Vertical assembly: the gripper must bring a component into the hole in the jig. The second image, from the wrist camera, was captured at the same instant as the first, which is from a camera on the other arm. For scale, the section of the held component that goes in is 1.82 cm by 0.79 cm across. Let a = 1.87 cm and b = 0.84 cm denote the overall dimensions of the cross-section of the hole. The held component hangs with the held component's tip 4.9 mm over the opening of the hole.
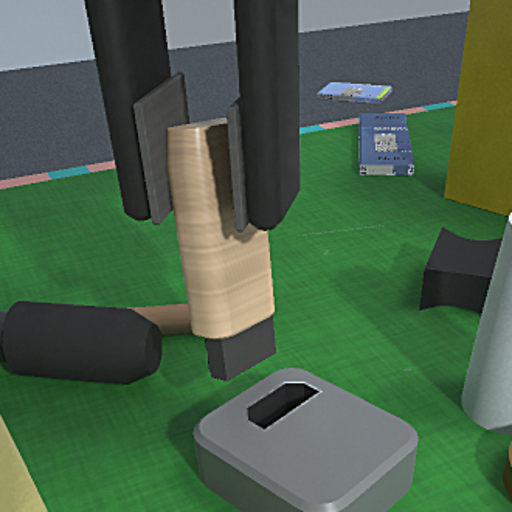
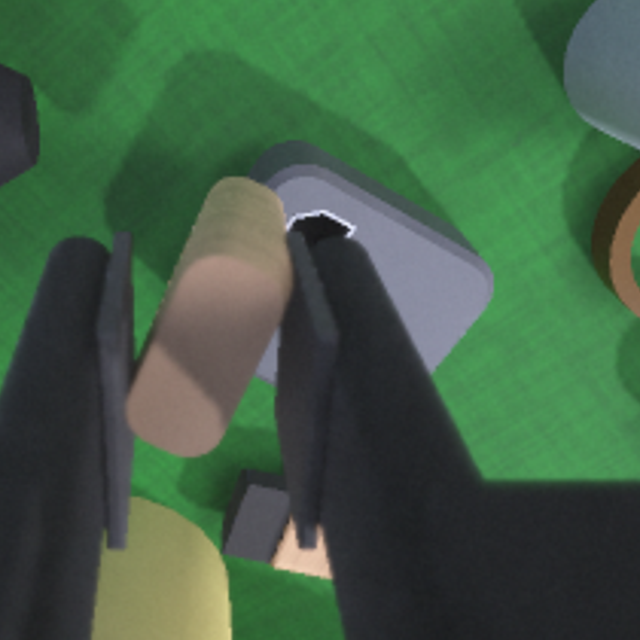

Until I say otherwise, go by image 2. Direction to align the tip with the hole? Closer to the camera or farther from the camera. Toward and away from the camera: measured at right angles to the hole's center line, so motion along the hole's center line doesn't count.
farther
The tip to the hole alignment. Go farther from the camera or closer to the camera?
farther
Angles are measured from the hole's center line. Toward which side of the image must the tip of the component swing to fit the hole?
Left
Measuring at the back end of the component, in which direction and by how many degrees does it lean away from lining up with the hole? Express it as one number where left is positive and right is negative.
+3°
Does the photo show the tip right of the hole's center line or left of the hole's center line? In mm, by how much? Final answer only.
9.2 mm left
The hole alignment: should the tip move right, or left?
right
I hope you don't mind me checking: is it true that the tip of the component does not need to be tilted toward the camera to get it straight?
No
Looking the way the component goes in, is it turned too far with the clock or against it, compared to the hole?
Against it
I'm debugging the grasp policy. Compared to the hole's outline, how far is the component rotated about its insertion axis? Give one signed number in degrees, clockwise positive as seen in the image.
-7°
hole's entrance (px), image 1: (279, 402)
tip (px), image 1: (239, 364)
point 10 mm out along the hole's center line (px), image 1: (278, 366)
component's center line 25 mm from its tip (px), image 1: (226, 257)
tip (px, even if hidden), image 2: (226, 239)
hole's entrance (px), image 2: (295, 265)
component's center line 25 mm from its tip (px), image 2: (217, 283)
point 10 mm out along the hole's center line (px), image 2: (303, 292)
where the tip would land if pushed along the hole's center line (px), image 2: (225, 227)
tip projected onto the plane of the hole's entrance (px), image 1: (241, 381)
